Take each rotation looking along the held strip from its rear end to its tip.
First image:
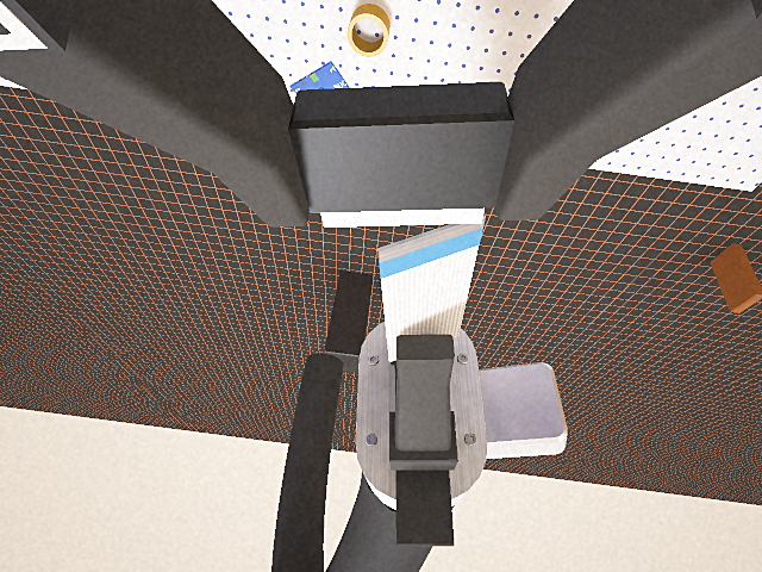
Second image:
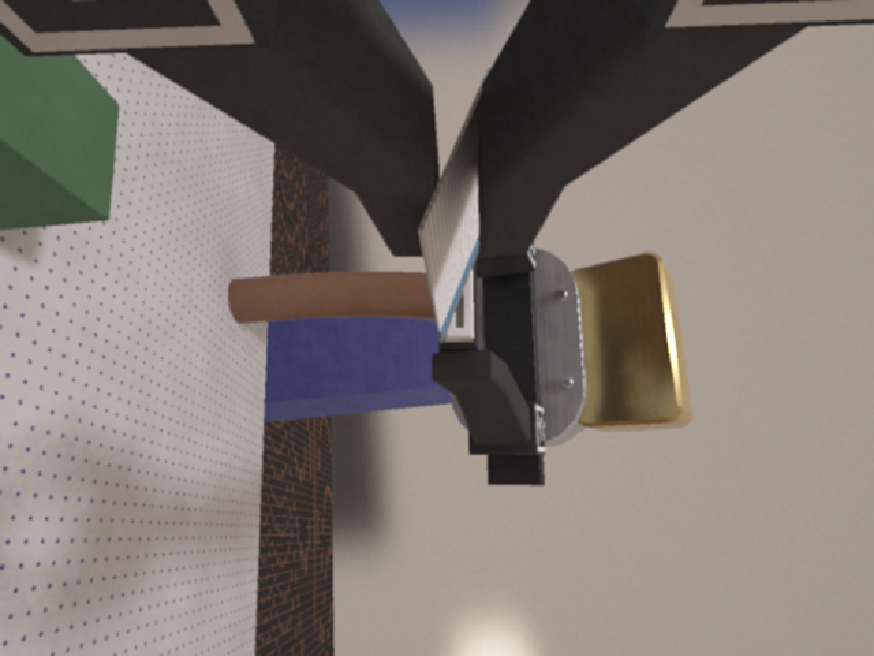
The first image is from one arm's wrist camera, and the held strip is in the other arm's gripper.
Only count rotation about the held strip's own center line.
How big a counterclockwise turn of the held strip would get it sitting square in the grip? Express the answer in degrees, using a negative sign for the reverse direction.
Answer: 21

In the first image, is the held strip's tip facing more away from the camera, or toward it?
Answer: Toward

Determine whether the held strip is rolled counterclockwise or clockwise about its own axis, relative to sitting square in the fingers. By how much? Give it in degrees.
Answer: Clockwise, 21°
